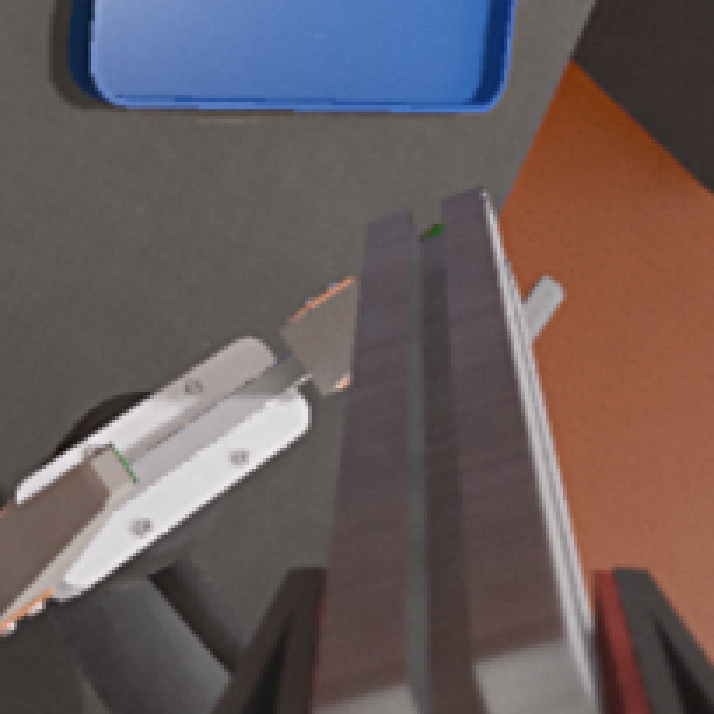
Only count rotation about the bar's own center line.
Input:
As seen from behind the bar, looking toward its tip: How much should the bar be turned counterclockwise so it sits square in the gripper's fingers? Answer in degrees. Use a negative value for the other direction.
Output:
-18

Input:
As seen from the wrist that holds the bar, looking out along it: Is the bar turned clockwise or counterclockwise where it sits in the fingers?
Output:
counterclockwise

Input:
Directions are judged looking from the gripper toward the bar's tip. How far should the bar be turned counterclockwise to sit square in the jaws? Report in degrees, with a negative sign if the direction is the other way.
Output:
-18
